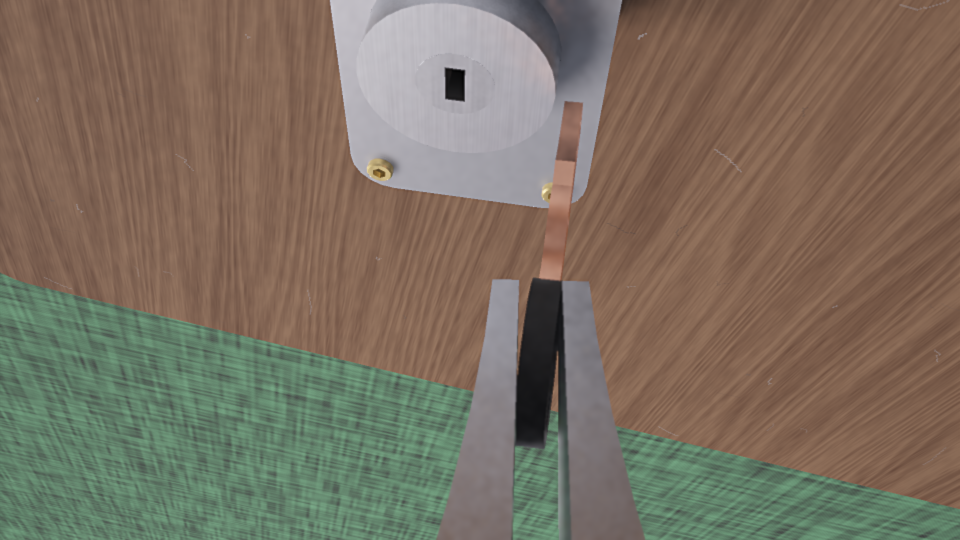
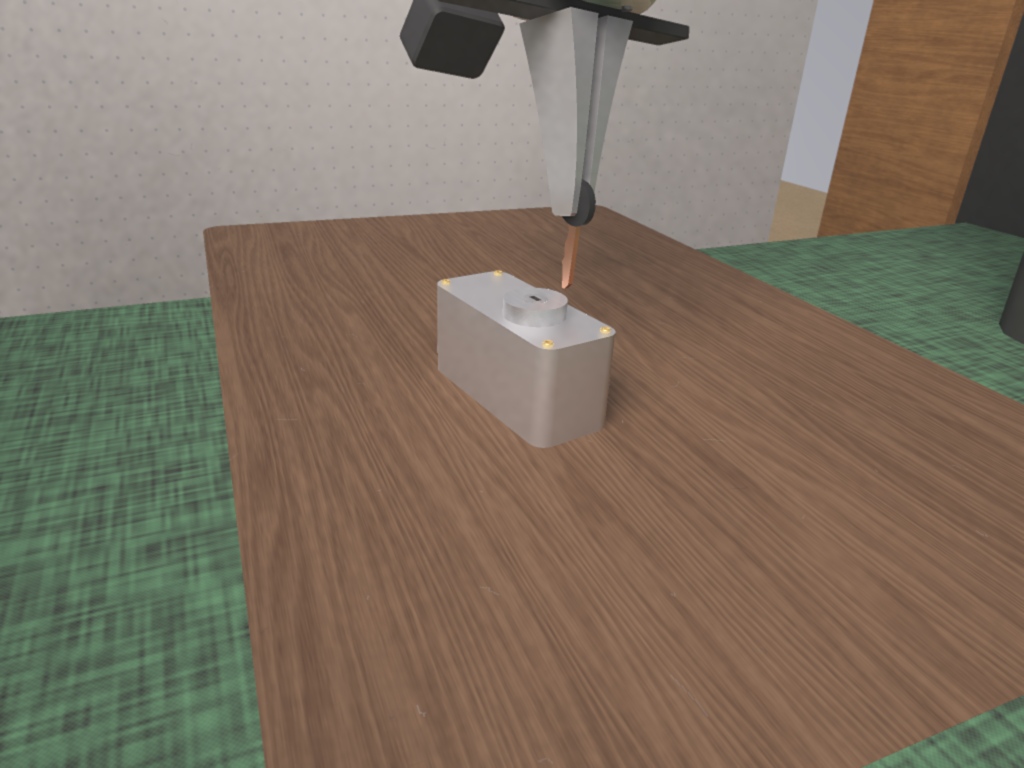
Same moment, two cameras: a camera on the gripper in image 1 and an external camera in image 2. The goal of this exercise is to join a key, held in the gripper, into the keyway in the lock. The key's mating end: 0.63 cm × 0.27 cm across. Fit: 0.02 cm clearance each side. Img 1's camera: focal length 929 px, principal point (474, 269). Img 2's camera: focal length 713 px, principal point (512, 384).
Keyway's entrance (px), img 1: (454, 84)
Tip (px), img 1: (573, 106)
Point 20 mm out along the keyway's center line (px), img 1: (430, 185)
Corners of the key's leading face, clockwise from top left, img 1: (564, 100), (583, 102), (582, 110), (564, 109)
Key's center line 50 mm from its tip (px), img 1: (530, 423)
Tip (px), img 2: (565, 287)
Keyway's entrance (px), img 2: (535, 298)
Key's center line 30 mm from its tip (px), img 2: (573, 227)
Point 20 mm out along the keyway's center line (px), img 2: (537, 257)
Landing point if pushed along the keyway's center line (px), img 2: (564, 291)
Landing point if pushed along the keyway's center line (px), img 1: (575, 95)
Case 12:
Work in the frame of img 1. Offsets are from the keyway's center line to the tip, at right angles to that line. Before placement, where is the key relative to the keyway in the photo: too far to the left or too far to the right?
It's too far to the right.
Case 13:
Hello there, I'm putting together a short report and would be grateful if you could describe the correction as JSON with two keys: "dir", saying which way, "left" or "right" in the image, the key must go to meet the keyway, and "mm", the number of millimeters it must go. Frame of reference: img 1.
{"dir": "left", "mm": 18.1}
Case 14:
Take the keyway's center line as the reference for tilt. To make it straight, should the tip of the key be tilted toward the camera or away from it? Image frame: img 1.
The tip should be tilted 5° away from the camera.
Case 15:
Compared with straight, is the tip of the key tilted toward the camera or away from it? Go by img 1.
The tip is tilted 5° toward the camera.
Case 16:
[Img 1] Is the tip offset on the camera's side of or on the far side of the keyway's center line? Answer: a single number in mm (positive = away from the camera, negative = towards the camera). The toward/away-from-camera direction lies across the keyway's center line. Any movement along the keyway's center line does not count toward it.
-2.4
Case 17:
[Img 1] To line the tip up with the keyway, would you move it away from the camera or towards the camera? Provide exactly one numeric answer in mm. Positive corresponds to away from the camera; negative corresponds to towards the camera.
2.4
